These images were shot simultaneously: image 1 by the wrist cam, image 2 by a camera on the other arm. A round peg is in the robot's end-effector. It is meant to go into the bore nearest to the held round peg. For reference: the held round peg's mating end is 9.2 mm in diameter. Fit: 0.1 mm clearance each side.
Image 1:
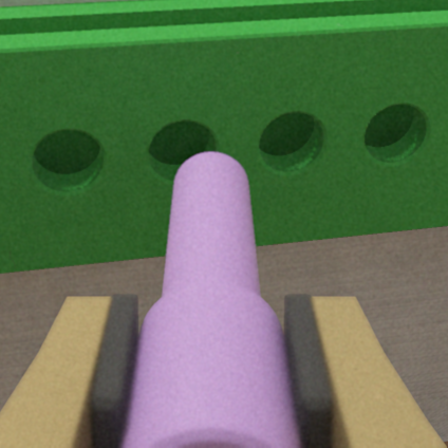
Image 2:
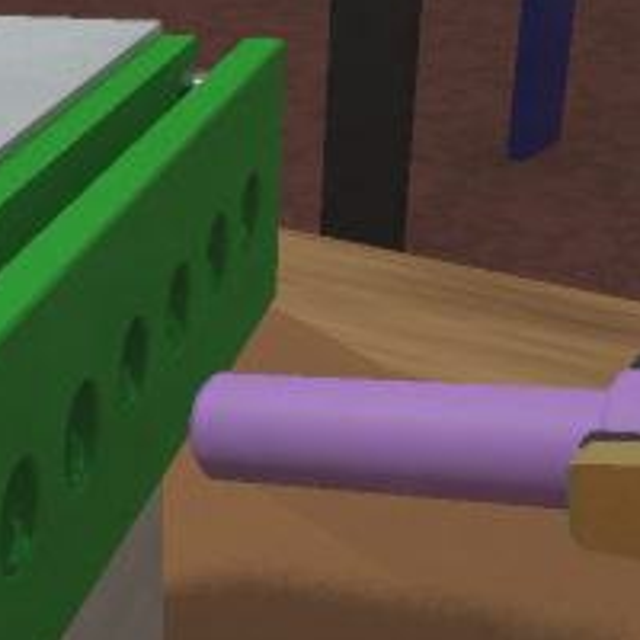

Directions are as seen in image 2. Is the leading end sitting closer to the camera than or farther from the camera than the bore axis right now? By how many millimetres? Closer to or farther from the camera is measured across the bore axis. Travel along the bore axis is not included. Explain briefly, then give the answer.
Image 2: leading end at [210, 426], bore at [83, 436]
Image 1: leading end at [211, 184], bore at [183, 153]
Let g be the gap along the axis, d the offset away from image 2's camera, and s the offset downward in image 2
s ≈ -2.2 mm
In image 2 it looks 10.7 mm out along the axis: 0.95 g + 0.3 d = 10.7
In image 1 it looks 2.1 mm across the axis (right is positive): 0.73 d - 0.68 s = 2.1
Solving: g = 11.0 mm, d = 0.8 mm
=> farther, 0.8 mm

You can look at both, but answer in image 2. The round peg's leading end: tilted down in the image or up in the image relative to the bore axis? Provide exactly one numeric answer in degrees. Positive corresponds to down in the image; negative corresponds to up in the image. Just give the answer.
3

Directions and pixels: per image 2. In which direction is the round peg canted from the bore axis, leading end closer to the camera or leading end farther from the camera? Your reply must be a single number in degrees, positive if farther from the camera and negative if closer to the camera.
14

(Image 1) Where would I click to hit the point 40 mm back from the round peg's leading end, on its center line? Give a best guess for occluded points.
[211, 387]

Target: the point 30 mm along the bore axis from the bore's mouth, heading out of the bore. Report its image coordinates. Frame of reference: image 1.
[229, 294]

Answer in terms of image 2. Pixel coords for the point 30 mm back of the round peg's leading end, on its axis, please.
[560, 448]

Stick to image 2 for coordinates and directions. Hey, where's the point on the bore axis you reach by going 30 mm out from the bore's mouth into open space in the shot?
[428, 479]

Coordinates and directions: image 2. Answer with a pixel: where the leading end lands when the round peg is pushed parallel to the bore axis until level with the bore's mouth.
[89, 411]

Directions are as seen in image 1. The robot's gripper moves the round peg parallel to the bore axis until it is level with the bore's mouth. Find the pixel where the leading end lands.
[195, 142]

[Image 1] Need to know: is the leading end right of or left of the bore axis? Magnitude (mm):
right, 2.2 mm

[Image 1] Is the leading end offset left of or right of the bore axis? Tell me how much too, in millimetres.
right, 2.2 mm

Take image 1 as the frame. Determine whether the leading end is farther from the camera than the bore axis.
no
